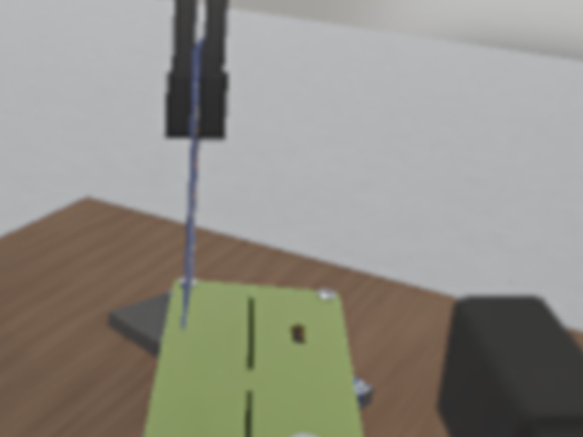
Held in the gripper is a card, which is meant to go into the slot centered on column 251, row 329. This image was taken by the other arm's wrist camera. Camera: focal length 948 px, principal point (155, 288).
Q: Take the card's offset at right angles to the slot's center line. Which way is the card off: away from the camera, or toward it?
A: toward
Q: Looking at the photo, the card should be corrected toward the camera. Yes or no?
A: No
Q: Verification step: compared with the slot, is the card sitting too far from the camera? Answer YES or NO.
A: NO
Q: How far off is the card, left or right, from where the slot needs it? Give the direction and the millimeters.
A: 23 mm left
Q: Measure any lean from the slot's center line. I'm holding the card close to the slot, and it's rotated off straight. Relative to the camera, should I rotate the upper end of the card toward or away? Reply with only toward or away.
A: toward
